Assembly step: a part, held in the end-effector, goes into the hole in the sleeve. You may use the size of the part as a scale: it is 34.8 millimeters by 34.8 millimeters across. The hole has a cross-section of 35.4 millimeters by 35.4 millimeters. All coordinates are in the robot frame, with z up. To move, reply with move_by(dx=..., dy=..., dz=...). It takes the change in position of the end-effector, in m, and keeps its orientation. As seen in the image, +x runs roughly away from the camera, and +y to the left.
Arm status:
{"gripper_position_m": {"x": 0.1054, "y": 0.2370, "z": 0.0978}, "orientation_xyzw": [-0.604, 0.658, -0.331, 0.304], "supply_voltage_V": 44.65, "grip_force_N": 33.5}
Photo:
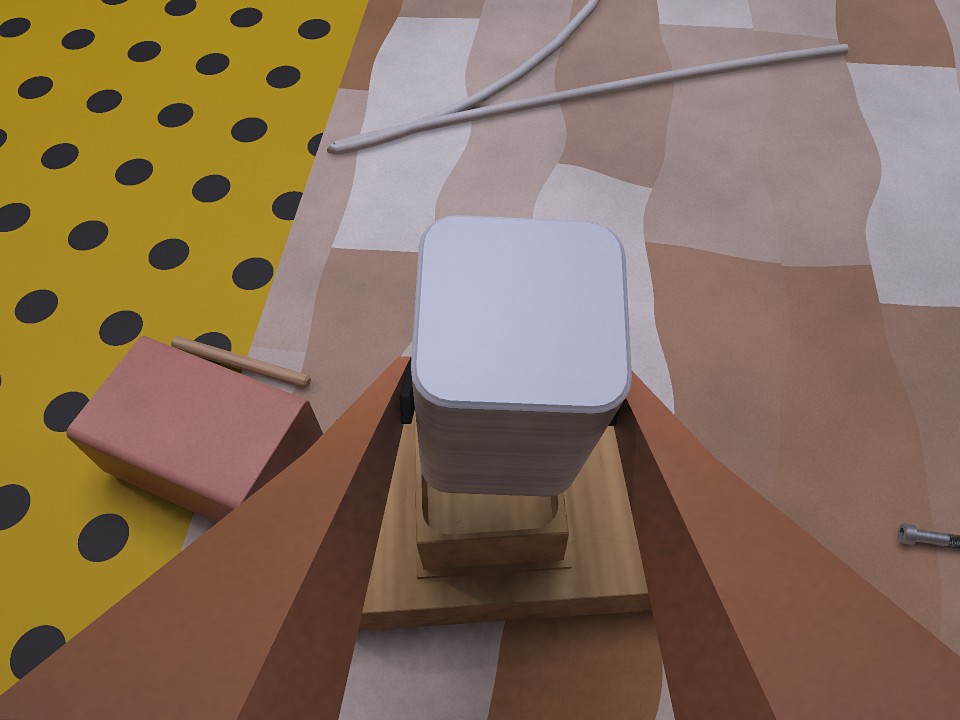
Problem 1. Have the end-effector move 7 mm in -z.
move_by(dx=0.0000, dy=0.0000, dz=-0.0070)
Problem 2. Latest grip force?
33.5 N
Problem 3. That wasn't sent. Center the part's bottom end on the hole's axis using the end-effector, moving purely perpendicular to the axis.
move_by(dx=0.0033, dy=0.0030, dz=0.0000)
